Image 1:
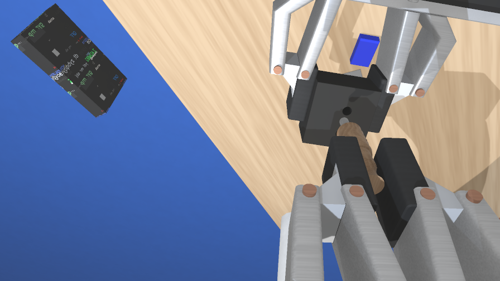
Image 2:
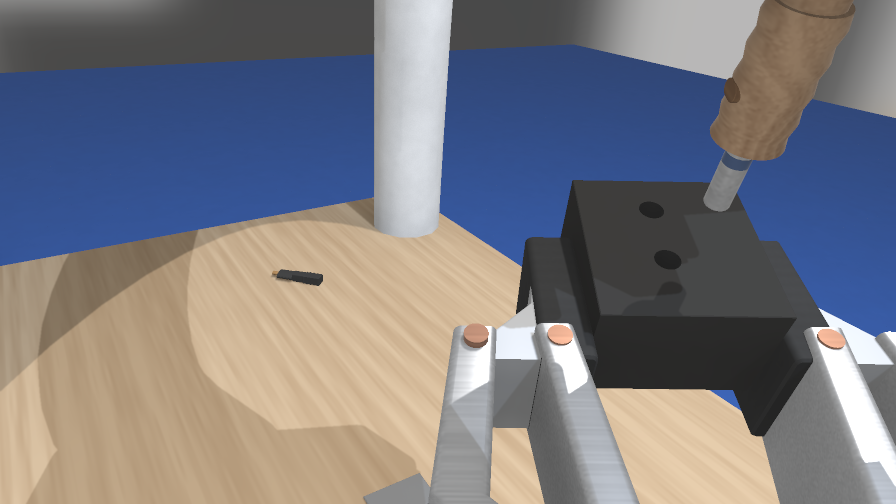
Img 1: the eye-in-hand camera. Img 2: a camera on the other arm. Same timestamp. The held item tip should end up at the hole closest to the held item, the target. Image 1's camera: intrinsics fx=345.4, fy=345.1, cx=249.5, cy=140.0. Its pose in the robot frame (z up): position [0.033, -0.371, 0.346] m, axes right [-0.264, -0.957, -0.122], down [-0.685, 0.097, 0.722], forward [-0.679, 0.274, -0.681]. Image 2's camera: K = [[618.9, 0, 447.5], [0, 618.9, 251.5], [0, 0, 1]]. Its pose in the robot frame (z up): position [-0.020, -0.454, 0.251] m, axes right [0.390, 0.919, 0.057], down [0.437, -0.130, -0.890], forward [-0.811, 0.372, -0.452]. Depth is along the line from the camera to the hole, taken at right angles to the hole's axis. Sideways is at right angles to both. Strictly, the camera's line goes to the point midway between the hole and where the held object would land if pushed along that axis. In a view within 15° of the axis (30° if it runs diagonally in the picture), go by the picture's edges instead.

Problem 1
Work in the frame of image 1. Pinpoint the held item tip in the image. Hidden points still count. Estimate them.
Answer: (343, 121)

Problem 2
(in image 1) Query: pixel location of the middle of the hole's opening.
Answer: (347, 111)

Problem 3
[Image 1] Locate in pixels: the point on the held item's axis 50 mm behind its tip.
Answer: (367, 174)

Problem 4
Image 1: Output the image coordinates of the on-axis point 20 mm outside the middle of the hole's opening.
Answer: (355, 126)

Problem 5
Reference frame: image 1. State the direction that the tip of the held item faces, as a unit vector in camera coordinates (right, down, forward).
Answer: [0.06, -0.46, 0.89]

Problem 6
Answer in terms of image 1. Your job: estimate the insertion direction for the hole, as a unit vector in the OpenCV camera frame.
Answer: [0.04, -0.46, 0.89]

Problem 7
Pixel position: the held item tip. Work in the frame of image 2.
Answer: (716, 203)

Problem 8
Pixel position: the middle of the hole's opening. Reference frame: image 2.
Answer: (667, 259)

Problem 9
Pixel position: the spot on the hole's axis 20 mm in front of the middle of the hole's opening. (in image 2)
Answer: (700, 179)

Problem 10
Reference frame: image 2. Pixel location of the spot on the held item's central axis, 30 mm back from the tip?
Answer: (791, 44)

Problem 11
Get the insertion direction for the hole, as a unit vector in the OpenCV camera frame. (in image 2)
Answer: [-0.02, 0.69, 0.73]

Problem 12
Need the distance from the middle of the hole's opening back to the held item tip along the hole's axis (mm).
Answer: 14 mm

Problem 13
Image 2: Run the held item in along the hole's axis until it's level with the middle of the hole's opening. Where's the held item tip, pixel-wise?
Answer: (691, 258)

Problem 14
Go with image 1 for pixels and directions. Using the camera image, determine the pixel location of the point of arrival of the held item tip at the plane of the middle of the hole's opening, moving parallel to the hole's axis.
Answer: (338, 110)

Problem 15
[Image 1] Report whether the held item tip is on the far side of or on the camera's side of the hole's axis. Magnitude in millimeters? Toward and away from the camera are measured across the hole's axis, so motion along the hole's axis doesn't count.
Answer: Camera's side, 3 mm

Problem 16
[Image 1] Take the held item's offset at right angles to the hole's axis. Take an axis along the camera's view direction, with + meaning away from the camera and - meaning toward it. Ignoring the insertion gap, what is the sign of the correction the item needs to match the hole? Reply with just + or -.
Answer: +

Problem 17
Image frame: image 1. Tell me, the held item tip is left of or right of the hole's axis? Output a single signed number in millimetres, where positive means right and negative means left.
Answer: -4

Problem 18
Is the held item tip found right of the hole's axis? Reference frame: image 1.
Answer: No

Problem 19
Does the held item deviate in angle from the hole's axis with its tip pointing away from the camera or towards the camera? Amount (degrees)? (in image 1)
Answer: Away, 1°

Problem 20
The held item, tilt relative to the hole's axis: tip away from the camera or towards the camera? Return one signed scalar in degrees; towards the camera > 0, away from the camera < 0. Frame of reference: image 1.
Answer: -1

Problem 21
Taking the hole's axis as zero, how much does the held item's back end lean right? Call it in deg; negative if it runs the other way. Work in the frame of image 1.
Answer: -1

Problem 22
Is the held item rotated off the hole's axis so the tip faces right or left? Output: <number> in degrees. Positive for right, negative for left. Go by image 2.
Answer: -1

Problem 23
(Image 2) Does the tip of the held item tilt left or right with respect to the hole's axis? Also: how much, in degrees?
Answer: Left, 1°
